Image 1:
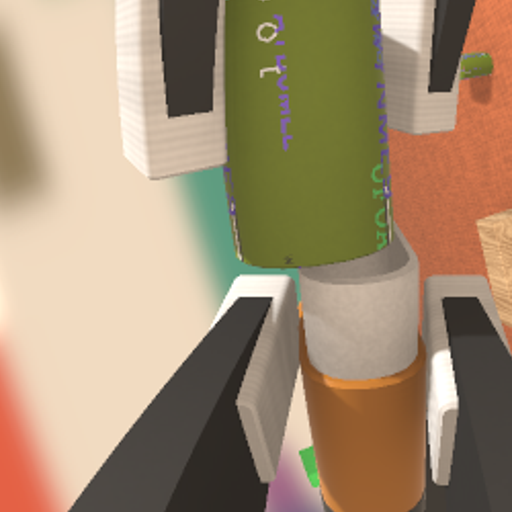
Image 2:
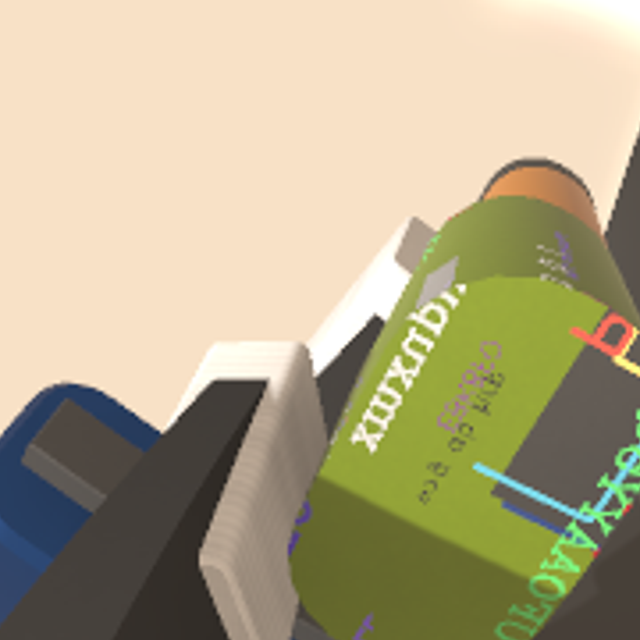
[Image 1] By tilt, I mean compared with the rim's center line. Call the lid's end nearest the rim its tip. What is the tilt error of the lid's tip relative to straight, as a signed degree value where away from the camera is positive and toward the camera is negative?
-3.9°
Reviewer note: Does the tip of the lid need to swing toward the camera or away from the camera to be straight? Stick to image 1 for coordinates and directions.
The tip needs to swing 3.9° away from the camera.
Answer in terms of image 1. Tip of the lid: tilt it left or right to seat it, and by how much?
Left by 2.3°
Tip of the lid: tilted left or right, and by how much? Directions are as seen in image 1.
Right by 2.3°
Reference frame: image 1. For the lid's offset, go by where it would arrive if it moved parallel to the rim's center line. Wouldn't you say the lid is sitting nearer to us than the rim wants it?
No
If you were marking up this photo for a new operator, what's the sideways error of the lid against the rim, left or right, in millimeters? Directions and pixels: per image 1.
Left, 5.9 mm
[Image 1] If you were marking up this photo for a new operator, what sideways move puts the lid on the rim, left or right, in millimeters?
Right, 5.9 mm
